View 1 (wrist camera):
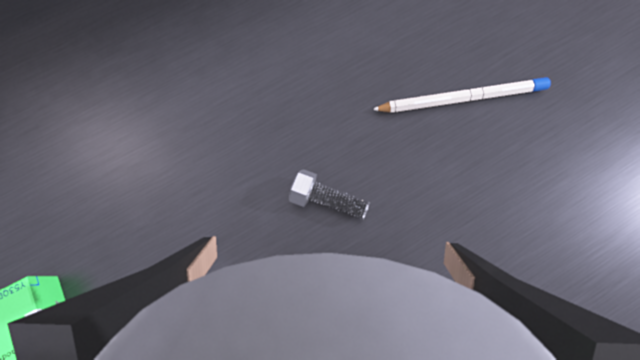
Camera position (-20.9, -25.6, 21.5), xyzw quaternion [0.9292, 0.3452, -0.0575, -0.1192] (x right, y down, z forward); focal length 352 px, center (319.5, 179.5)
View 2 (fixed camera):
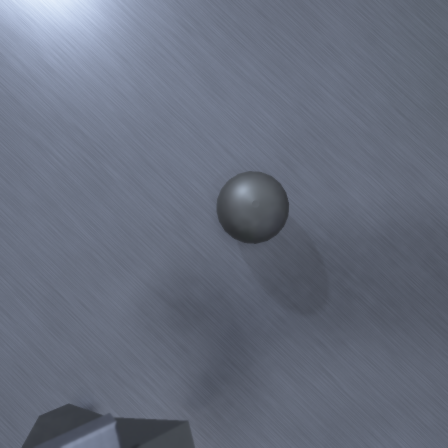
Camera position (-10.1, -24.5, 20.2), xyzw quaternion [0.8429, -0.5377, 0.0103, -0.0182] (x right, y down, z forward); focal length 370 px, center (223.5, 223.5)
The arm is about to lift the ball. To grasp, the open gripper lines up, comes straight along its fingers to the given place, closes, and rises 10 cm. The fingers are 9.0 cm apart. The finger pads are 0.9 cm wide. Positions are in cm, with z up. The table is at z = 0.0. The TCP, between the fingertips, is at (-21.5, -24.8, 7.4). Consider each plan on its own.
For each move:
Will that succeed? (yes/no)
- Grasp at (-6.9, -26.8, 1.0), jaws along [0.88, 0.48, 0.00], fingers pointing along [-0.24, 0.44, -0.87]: no
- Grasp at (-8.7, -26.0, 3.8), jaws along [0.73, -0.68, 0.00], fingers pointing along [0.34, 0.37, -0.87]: no
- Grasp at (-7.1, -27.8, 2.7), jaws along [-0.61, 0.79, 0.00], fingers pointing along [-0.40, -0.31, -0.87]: no
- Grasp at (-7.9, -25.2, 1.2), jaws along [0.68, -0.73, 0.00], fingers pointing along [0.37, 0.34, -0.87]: yes
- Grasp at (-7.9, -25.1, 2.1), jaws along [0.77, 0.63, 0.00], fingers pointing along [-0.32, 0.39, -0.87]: yes
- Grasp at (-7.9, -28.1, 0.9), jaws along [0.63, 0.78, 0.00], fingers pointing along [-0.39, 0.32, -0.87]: no
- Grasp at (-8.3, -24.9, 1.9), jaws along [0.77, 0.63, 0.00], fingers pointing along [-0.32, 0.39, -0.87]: yes
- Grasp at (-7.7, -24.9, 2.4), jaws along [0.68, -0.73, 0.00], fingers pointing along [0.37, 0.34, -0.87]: yes
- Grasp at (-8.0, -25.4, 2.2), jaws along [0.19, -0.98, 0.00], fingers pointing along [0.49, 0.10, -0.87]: yes
